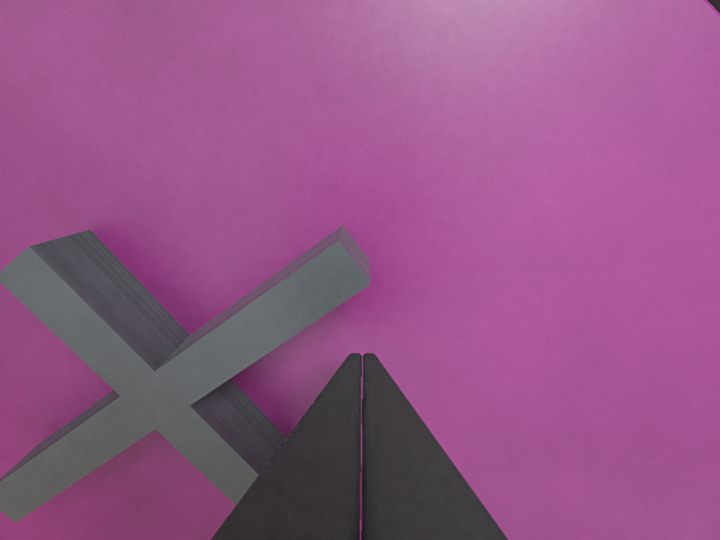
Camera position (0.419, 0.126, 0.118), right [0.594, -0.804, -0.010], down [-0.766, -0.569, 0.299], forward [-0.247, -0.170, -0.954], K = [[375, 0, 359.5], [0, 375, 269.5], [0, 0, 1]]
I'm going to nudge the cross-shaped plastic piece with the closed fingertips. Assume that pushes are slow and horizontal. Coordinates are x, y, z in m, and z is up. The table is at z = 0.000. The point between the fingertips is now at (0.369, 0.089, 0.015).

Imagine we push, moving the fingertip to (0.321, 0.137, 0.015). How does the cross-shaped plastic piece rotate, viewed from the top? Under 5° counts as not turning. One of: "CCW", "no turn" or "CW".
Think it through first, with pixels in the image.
The push goes from (362, 360) to (154, 387).
In the image, it goes mostly left.
The center of mass is at (173, 378). Projected to the push's height, it's at (168, 385).
The push's line passes through the center of mass.
Pushing left, through the center of mass, slides it with almost no turn.
Answer: no turn

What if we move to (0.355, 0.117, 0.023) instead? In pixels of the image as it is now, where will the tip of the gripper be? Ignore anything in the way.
(257, 357)

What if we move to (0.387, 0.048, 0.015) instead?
(500, 388)

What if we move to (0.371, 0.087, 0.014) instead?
(371, 359)

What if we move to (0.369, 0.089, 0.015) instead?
(363, 361)
